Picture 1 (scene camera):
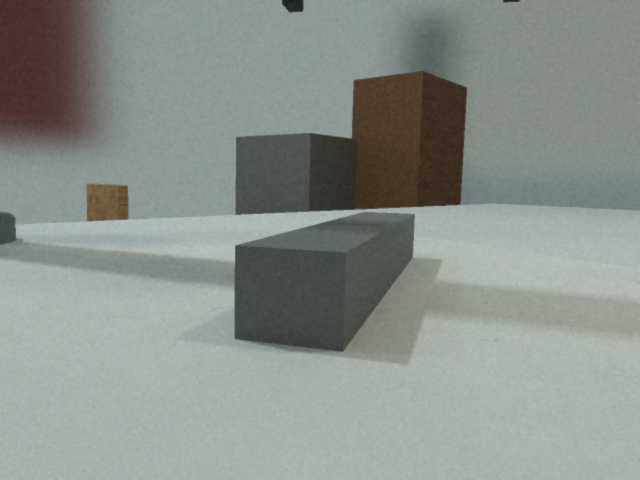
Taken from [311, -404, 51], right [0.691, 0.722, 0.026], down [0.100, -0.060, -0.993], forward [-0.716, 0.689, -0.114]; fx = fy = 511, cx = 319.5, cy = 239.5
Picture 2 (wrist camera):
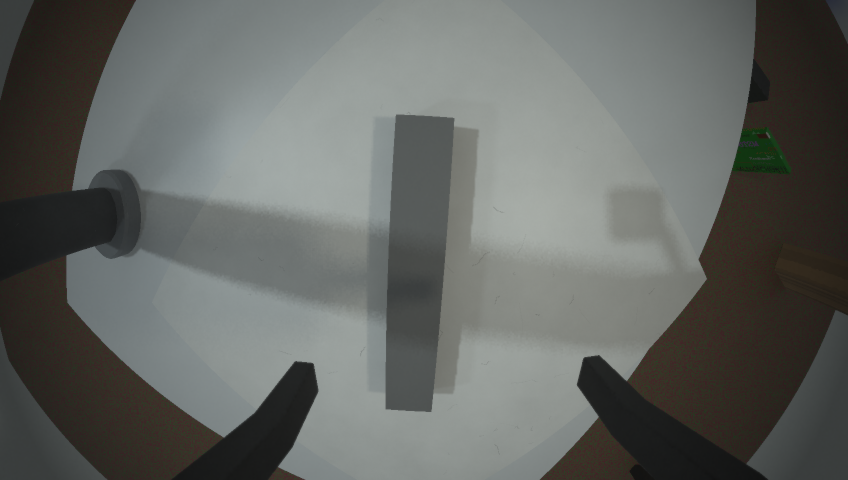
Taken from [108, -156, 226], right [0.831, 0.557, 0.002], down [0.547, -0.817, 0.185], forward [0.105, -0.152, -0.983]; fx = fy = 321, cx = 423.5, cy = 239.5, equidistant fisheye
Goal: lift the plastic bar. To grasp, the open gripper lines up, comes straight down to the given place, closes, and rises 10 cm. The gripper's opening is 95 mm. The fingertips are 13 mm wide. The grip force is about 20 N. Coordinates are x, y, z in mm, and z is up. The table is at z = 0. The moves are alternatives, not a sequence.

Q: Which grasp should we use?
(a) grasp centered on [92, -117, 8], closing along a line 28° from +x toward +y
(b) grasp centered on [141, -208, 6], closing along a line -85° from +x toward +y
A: (a)

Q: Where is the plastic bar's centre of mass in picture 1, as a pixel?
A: [357, 253]

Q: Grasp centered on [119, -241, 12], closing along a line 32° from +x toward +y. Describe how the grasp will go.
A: A finger hits the plastic bar on the way in.

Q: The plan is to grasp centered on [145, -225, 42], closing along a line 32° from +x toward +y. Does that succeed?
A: No

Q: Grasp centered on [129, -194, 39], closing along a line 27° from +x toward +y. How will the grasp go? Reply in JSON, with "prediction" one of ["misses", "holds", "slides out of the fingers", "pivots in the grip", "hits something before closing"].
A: {"prediction": "misses"}

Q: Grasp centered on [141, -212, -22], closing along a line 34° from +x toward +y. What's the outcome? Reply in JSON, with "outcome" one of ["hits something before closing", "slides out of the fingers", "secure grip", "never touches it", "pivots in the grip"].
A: {"outcome": "hits something before closing"}
